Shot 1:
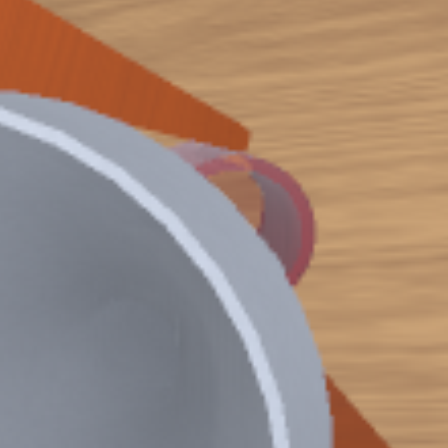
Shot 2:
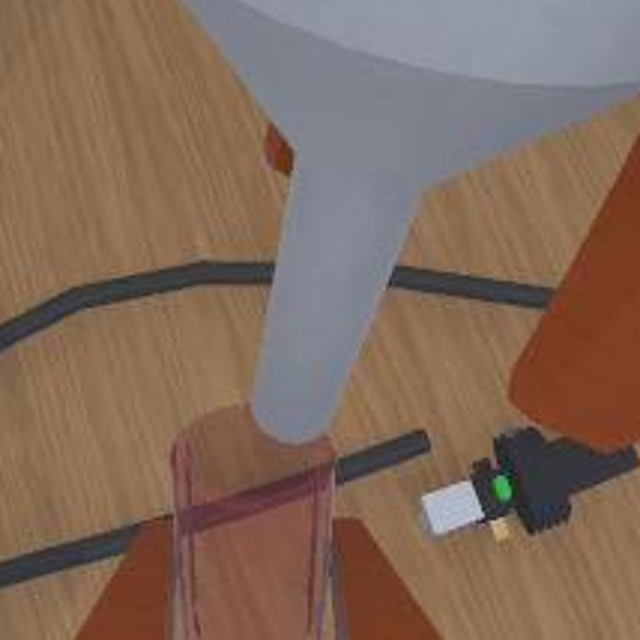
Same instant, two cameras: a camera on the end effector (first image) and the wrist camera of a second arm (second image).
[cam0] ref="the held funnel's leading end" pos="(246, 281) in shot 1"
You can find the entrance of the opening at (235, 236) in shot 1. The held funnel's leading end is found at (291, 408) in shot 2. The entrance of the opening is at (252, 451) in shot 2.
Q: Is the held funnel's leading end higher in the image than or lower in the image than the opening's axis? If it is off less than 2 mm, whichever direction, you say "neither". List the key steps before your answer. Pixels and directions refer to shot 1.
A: Tip at (246, 281), opening at (235, 236)
Gap along the axis ≈ 4.4 mm
Pushed straight in, it lands at (240, 276)
Its miss has a component of 40.2 px toward the bottom of the picture
Scale that way ≈ 9.23 px/mm
Offset = 40.2 / 9.23 = 4.4 mm
Answer: Lower
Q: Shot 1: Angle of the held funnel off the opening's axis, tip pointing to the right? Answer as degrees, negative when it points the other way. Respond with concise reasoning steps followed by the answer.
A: Tip at (246, 281)
50 mm back along its center line: (68, 386)
If it were straight, that would be at (343, 376)
The difference has a component of 270.5 px to the left
At about 14.22 px/mm, that's 270.5 / 14.22 = 19.0 mm
Its tail end leans asin(19.0 / 50) = 22° that way, so its tip points to the right
Answer: 22
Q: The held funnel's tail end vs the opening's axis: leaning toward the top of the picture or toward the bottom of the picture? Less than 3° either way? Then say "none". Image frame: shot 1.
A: none
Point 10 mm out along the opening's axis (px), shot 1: (249, 246)
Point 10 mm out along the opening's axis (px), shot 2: (252, 374)
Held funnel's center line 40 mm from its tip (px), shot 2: (371, 129)
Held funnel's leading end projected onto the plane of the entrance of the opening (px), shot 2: (291, 441)
